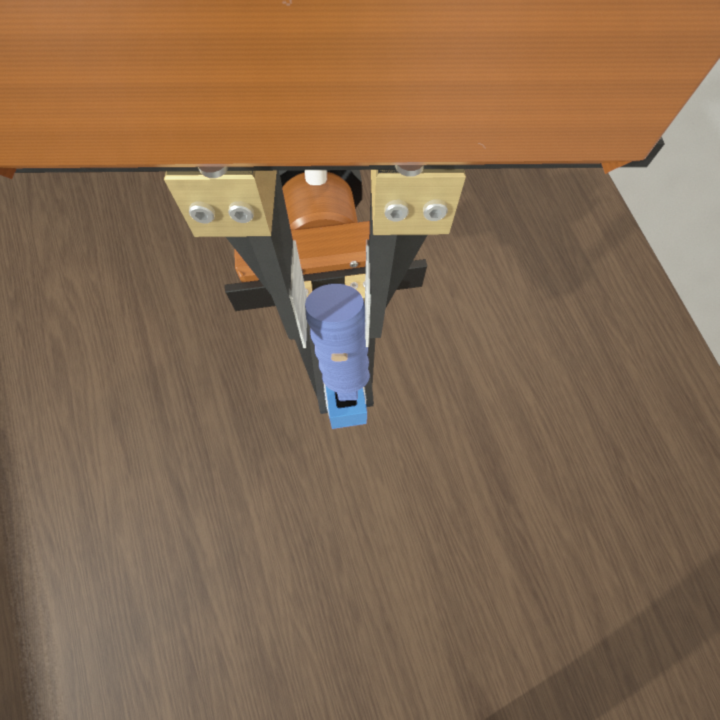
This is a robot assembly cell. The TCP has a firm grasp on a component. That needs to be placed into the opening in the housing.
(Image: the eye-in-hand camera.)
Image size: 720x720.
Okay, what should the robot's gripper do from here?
Swing the component's rear end 2° right and 5° closer to the camera, pivoting on its tip. Roll it 8° counterclockwise, as seen from its rear end. Move the component 2 mm left. Then push it straight in.

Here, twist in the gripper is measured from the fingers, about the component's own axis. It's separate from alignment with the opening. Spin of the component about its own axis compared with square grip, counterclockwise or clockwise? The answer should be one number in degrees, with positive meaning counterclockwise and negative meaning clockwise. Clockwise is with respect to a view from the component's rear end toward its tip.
0

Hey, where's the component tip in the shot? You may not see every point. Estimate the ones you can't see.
[348, 391]

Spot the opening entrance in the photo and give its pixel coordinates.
[345, 397]

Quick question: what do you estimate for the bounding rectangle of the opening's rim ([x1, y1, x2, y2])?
[333, 385, 357, 408]

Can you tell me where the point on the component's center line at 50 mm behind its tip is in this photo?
[340, 342]

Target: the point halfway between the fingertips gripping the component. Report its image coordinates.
[336, 323]

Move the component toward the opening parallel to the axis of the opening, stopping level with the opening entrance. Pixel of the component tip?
[348, 396]
